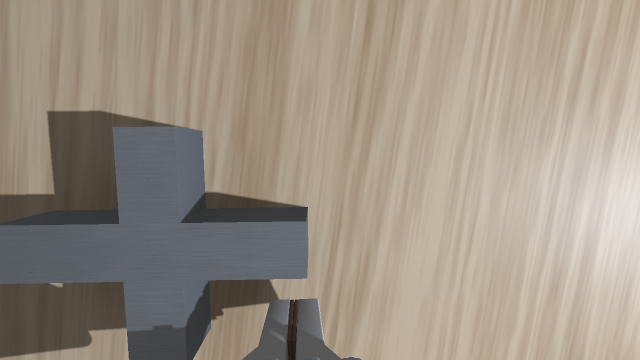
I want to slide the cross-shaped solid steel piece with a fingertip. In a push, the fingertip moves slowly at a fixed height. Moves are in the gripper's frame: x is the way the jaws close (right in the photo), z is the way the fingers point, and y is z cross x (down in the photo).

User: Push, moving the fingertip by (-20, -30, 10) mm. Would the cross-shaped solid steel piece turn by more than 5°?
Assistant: Yes.

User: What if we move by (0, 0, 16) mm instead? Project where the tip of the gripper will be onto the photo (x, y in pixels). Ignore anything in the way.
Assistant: (296, 286)

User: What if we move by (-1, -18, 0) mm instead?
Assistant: (290, 278)
